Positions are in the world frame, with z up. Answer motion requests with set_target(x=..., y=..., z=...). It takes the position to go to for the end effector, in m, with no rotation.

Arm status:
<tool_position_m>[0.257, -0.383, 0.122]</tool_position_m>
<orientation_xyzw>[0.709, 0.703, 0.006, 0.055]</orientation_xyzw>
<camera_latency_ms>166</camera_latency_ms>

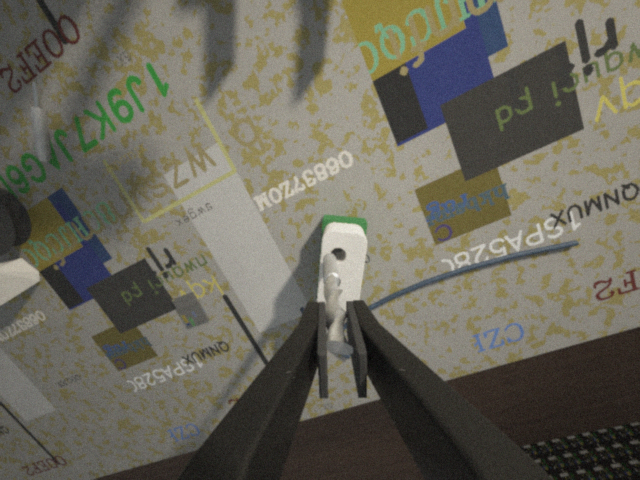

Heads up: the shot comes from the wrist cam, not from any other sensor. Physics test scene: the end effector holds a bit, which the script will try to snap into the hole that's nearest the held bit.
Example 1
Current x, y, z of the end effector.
[0.257, -0.383, 0.122]
